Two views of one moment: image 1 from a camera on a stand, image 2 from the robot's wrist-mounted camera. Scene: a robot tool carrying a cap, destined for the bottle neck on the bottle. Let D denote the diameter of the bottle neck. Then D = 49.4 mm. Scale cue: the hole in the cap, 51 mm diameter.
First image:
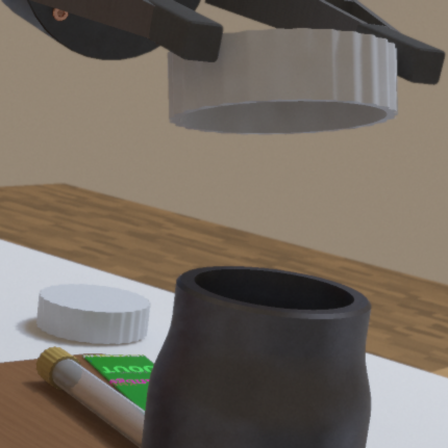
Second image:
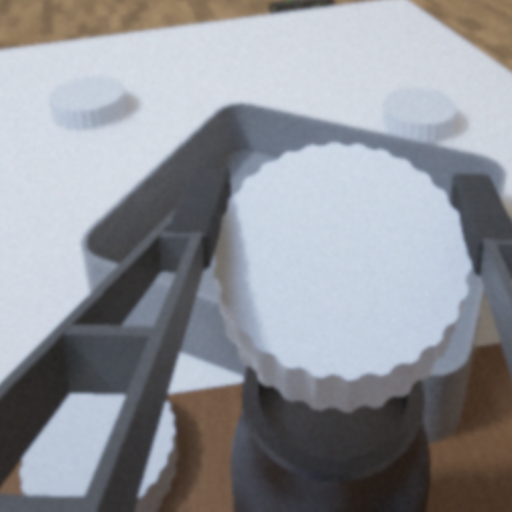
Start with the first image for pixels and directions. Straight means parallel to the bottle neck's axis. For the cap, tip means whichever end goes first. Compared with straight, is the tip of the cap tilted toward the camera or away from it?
The tip is tilted 14° toward the camera.

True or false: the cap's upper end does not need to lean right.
false

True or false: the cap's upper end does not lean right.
true

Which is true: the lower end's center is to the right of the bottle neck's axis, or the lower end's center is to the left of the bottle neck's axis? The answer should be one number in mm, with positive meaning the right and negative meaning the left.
-3.4

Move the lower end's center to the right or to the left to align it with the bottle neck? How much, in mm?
right, 3.4 mm

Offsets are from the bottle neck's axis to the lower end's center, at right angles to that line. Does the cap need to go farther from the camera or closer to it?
Closer to the camera, by 4.2 mm.

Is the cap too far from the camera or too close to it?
Too far from the camera, by 4.2 mm.

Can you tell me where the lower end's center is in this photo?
x=283, y=118

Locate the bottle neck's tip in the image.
x=274, y=288

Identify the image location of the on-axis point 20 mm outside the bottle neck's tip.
x=284, y=210

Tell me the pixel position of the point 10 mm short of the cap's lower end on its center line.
x=282, y=78

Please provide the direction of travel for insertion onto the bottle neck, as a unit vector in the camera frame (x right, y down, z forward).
[-0.13, 0.97, 0.23]

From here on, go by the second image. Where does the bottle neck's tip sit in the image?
x=332, y=383

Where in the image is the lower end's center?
x=339, y=280

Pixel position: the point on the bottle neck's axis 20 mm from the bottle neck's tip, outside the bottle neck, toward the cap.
x=334, y=329

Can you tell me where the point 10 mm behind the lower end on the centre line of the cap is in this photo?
x=340, y=257

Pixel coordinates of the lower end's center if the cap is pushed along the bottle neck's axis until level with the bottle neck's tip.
x=335, y=401

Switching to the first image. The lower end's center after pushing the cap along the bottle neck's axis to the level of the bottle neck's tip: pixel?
x=261, y=283
